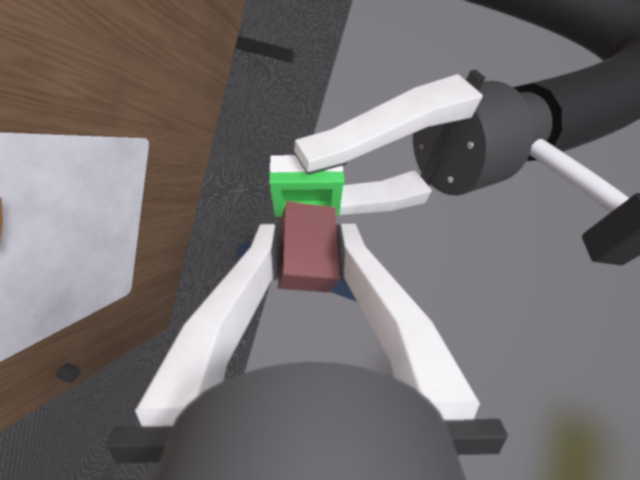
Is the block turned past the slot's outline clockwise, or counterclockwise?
clockwise

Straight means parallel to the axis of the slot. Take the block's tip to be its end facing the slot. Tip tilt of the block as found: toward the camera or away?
As found, the tip is tilted 2° toward the camera.

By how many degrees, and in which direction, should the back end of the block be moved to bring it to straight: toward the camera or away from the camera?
2°, toward the camera

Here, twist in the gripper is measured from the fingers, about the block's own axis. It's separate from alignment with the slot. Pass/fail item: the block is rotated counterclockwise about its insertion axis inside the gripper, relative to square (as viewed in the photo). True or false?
False

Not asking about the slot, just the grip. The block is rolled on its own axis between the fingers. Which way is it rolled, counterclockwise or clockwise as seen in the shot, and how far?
Clockwise, 13°

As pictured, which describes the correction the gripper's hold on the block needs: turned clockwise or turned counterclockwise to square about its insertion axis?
It needs to be turned counterclockwise.
